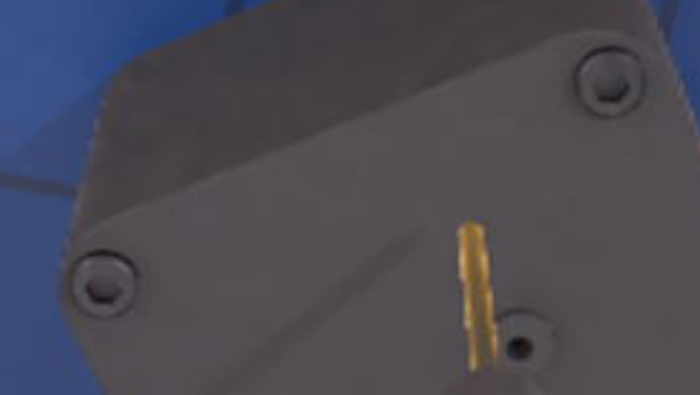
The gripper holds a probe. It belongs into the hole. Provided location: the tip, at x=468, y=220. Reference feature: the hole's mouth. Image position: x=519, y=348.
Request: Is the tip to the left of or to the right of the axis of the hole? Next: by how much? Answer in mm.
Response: left, 3.2 mm
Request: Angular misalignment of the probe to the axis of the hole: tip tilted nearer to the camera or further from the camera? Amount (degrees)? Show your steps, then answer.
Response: If it were straight, the probe would be seen about 23° from end-on
It's seen about 23° from end-on
Its rear end leans 23 - 23 = 0°
Final answer: 0°
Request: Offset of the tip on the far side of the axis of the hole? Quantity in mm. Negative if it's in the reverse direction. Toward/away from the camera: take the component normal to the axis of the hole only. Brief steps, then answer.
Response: Tip at x=468, y=220, hole at x=519, y=348
Gap along the axis ≈ 3.9 mm
Pushed straight in, it lands at x=466, y=203
Its miss has a component of 150.8 px nearer to the camera
Scale that way ≈ 9.65 px/mm
Offset = 150.8 / 9.65 = 15.6 mm
Final answer: -15.6
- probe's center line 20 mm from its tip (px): x=479, y=311
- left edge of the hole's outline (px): x=506, y=350
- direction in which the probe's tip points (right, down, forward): [-0.04, -0.47, 0.88]
